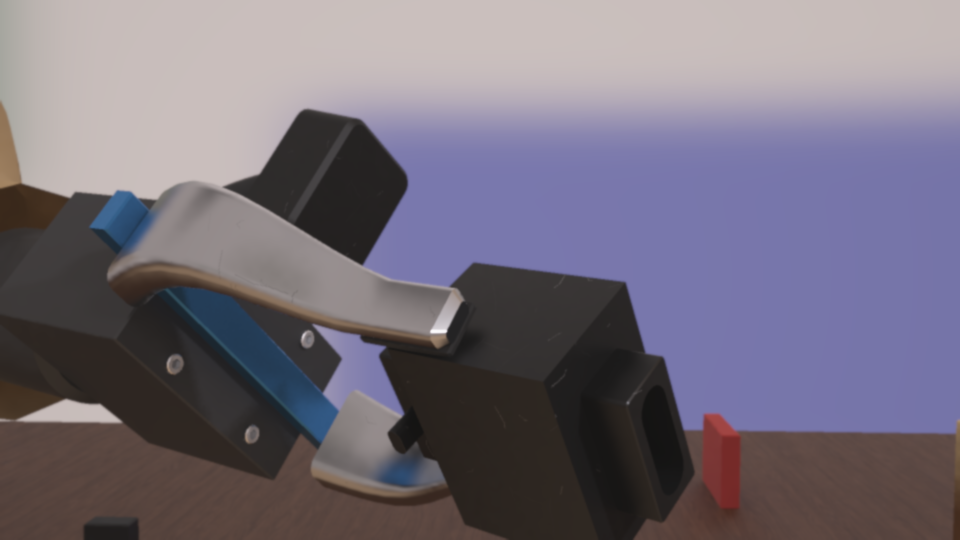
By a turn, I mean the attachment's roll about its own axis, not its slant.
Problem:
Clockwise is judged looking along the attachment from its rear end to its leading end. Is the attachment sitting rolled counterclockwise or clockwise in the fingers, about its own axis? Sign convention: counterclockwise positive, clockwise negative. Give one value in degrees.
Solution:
+17
